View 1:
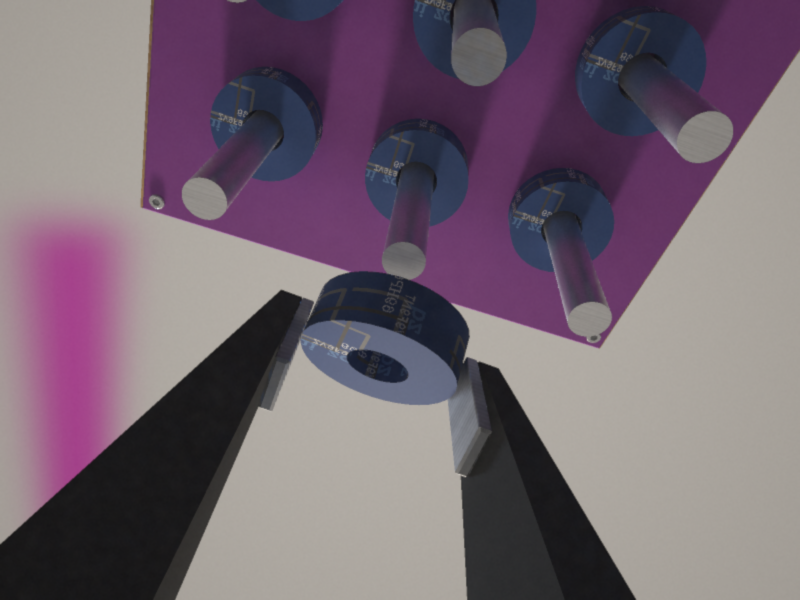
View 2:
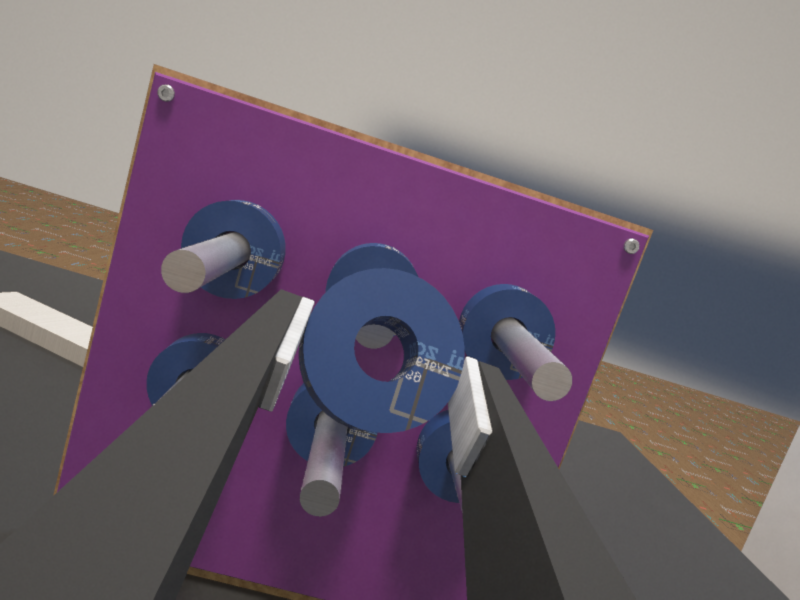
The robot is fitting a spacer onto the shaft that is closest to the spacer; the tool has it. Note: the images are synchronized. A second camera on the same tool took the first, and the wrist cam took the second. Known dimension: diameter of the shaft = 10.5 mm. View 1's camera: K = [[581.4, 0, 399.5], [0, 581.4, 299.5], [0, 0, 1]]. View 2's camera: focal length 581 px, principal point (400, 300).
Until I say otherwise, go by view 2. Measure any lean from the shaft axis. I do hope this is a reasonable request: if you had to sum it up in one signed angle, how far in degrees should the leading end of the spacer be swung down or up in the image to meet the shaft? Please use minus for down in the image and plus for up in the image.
+22°

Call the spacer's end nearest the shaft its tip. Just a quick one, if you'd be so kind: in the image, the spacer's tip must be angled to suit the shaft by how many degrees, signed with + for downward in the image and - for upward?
-22°

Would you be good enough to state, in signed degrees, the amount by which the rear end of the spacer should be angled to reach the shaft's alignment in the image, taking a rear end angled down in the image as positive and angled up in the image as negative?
+22°

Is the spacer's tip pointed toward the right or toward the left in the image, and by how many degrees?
Toward the left, 12°

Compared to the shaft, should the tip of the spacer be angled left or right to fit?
Right.

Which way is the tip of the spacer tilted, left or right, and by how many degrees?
Left, 12 degrees
